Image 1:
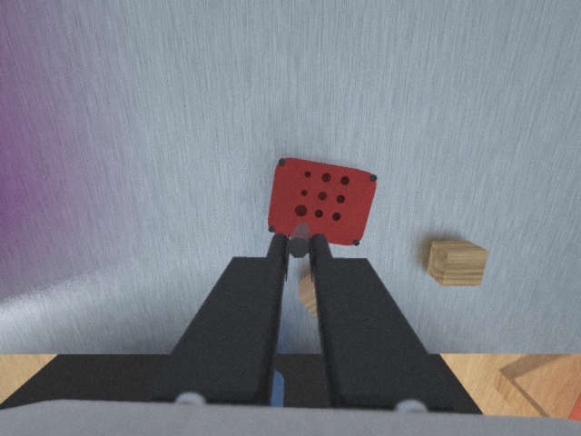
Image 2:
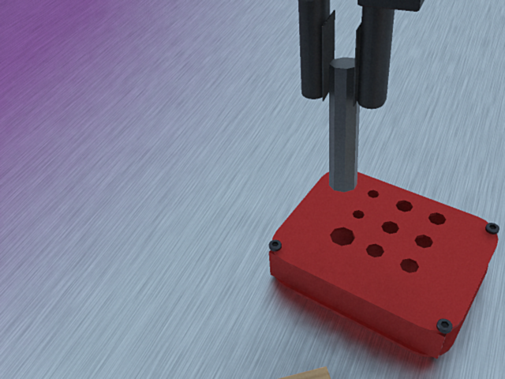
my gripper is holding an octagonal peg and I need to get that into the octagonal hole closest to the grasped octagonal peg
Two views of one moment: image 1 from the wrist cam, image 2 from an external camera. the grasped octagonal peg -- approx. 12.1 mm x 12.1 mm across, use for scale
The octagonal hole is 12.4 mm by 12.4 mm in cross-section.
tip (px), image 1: (302, 229)
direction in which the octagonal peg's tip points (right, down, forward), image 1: [0.09, -0.12, 0.99]
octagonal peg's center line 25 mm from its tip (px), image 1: (301, 235)
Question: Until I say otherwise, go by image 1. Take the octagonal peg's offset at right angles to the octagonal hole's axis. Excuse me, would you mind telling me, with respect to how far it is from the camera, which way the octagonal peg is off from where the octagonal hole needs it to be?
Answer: Too far from the camera
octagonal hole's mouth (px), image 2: (342, 236)
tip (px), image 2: (342, 184)
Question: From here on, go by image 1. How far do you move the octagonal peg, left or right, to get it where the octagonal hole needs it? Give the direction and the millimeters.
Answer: 1.1 mm right
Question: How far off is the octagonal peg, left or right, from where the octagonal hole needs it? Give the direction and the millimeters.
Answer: 1.1 mm left
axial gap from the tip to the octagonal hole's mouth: 0.0429 m
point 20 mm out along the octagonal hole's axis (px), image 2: (344, 210)
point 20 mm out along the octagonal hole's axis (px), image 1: (301, 216)
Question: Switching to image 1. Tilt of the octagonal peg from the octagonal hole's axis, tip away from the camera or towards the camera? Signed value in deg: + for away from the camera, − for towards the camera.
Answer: 9.7
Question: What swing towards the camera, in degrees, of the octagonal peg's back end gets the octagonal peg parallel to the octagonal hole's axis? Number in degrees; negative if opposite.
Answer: -9.7
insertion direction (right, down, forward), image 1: [0.01, -0.28, 0.96]
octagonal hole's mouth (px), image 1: (300, 210)
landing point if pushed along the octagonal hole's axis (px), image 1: (300, 216)
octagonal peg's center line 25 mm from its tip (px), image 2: (343, 137)
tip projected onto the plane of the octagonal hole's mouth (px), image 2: (338, 243)
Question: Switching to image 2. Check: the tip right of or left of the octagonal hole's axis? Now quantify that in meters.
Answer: 0.0017 m left
